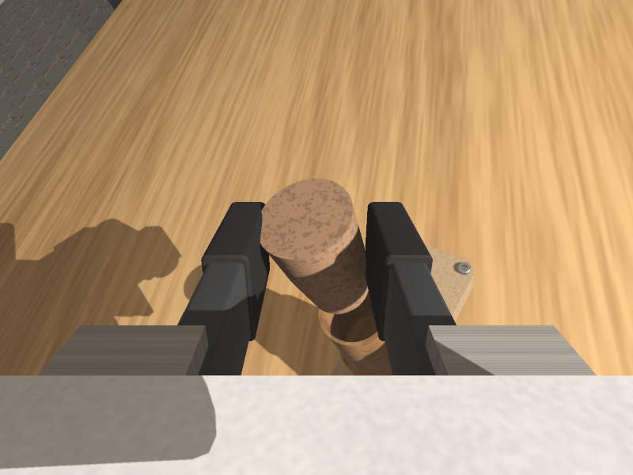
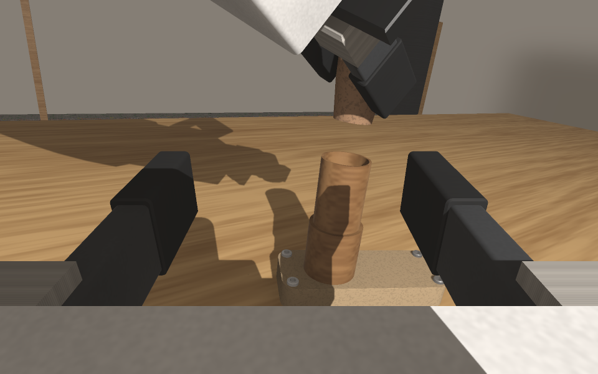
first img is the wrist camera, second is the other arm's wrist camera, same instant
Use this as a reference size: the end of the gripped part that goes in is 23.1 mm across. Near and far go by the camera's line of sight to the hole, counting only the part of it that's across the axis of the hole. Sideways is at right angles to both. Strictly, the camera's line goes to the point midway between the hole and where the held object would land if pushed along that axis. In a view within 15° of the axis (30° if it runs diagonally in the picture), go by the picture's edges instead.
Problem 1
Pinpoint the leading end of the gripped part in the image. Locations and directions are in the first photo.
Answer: [339, 286]
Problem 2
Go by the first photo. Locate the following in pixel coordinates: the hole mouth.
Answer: [353, 309]
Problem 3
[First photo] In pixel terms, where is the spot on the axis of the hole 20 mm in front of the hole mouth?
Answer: [339, 285]
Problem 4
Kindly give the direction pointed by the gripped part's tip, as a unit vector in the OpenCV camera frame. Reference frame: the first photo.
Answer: [0.29, 0.56, 0.78]
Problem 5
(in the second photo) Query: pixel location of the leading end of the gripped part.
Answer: [352, 120]
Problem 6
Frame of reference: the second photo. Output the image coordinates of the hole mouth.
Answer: [346, 158]
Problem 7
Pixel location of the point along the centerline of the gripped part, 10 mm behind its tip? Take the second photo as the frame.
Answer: [356, 99]
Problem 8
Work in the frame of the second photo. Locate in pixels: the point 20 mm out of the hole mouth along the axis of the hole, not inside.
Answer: [352, 119]
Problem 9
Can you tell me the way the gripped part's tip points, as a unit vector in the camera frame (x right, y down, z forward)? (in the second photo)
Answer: [-0.14, 0.93, 0.35]
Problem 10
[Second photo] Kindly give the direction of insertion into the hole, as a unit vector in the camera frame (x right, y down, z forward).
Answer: [-0.10, 0.92, 0.37]
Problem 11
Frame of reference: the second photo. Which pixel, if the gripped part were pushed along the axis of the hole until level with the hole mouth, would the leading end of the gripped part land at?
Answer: [346, 158]
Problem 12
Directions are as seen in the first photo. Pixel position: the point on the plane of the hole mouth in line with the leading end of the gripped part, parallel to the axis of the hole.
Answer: [353, 309]
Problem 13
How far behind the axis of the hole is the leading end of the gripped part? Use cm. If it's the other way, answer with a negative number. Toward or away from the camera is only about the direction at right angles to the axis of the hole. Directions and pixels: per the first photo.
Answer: 0.00
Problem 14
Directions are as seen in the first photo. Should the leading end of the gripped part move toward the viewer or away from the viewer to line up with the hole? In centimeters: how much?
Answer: 0.00 cm
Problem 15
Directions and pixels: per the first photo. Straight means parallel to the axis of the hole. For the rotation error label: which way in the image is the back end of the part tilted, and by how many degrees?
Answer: Right, 1.6°
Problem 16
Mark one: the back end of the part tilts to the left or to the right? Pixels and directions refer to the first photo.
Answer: right
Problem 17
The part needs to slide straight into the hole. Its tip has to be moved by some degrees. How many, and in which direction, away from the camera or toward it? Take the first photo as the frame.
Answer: 2.0 degrees, away from the camera.
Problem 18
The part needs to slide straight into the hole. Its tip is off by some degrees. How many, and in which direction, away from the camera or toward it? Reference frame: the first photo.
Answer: 2.0 degrees, toward the camera.
